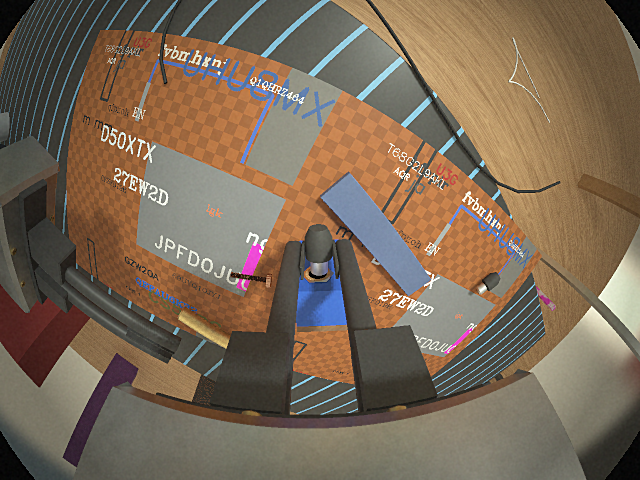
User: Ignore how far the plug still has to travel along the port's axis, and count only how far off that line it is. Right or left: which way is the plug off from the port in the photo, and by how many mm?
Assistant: Right, 1 mm
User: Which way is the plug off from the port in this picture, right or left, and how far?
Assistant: Right, 1 mm
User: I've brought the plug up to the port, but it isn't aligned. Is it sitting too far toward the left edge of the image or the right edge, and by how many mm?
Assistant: The right edge, 1 mm
